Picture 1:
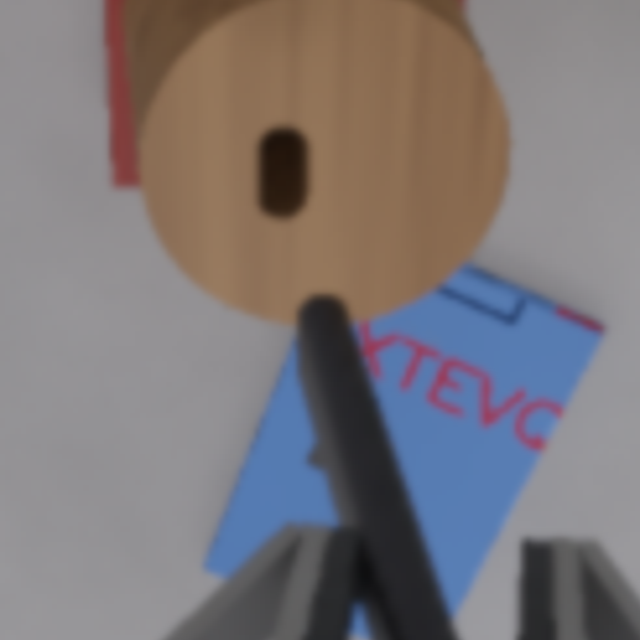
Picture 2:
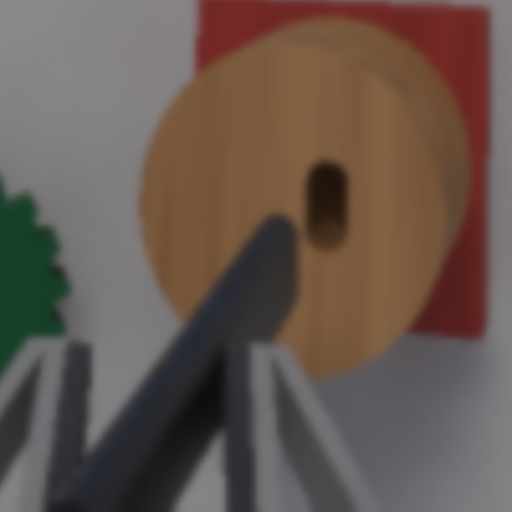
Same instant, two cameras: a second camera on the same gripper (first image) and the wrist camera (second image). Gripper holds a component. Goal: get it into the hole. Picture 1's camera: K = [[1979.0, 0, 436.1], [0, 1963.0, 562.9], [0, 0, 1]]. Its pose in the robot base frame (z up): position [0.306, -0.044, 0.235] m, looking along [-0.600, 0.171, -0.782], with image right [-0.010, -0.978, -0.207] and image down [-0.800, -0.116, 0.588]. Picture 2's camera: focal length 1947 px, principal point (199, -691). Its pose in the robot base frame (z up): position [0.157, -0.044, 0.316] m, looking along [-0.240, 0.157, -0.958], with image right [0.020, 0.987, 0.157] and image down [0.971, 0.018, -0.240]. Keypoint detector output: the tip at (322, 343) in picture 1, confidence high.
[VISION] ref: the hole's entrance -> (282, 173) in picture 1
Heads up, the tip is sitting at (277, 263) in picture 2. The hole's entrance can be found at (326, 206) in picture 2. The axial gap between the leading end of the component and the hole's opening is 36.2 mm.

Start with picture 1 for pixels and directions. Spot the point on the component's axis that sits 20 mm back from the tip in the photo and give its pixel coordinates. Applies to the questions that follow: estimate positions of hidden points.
(354, 446)
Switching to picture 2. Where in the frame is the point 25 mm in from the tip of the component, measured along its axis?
(230, 334)
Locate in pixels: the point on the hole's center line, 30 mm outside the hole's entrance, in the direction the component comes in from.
(287, 251)
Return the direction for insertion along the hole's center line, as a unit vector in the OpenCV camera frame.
[0.22, 0.26, 0.94]
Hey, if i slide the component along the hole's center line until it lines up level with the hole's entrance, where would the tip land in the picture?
(326, 207)
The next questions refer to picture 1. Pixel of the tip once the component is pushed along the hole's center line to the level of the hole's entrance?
(282, 172)
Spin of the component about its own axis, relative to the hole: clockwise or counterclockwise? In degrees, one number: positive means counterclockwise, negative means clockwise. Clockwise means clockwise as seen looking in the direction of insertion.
+2
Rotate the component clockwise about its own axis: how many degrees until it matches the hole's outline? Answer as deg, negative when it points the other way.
+2
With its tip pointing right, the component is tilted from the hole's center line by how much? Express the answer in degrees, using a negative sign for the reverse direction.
-2
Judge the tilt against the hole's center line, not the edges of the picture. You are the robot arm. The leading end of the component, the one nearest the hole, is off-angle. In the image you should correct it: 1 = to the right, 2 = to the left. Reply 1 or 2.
1
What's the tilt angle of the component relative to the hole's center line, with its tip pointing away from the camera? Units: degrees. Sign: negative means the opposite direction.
+4
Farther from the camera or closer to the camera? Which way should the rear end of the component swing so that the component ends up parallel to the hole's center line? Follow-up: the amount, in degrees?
4 deg farther
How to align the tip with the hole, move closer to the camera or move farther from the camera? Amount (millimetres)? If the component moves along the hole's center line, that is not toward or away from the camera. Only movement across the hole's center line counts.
0.1 mm farther
